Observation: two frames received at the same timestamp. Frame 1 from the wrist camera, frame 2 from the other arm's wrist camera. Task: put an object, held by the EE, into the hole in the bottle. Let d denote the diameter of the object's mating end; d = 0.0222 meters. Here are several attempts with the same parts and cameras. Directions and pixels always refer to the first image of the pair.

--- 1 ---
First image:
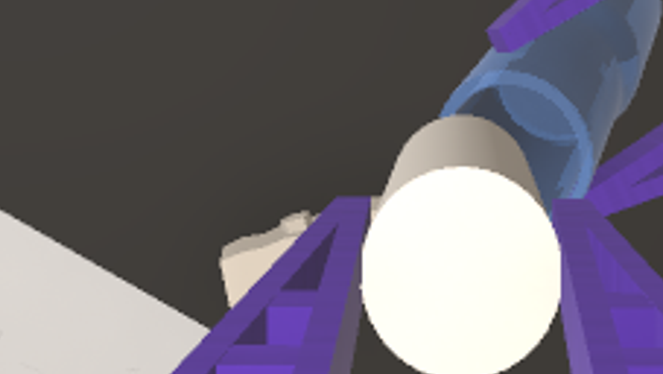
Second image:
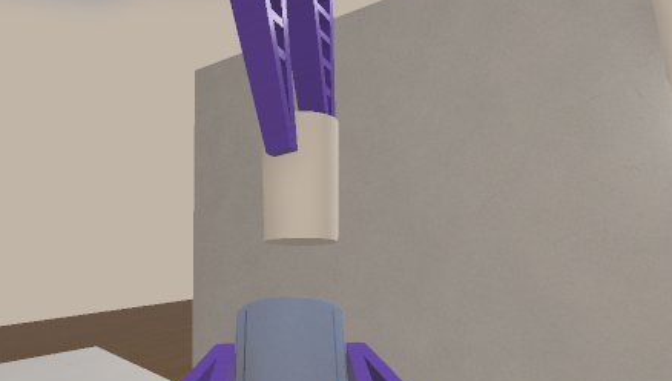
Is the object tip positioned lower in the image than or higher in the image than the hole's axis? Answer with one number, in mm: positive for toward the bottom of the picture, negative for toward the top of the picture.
-2
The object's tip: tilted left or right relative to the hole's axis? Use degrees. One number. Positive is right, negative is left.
-16
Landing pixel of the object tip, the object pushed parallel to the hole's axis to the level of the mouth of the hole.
x=495, y=135

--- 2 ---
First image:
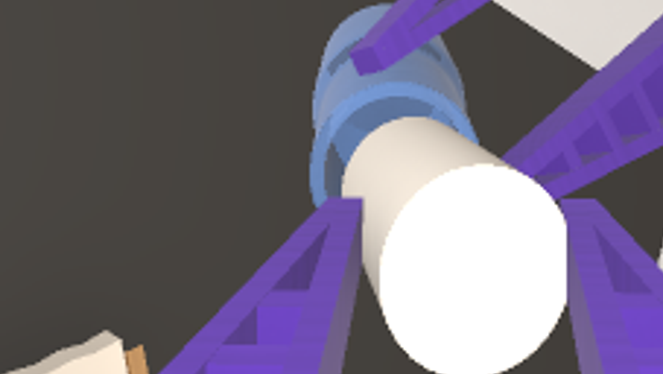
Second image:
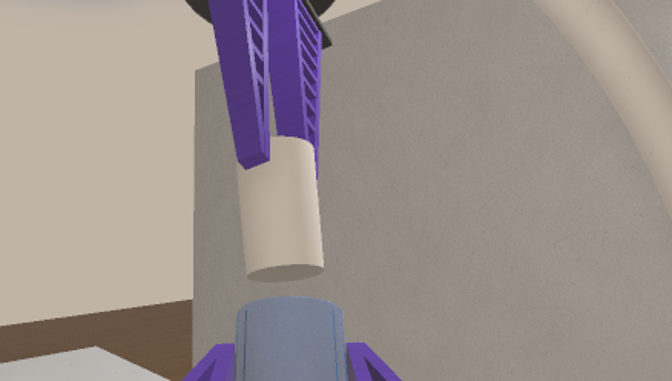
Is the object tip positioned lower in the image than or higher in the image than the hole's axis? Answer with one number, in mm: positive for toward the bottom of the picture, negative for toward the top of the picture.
0
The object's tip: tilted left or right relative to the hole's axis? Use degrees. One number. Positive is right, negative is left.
-10
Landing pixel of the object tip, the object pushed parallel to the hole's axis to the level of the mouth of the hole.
x=408, y=171
